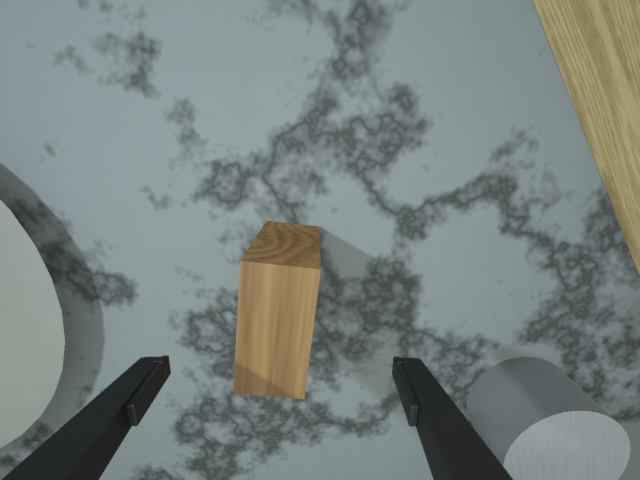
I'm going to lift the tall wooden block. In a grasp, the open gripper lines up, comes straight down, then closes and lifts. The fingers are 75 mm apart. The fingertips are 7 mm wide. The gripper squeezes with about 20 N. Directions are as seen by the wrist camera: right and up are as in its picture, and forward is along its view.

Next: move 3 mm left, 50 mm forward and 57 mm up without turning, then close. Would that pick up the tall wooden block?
No.

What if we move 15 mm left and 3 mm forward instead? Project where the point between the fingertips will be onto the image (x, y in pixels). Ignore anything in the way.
(238, 361)

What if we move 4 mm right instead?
(295, 364)

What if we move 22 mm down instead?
(281, 429)

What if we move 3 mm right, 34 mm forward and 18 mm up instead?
(296, 295)
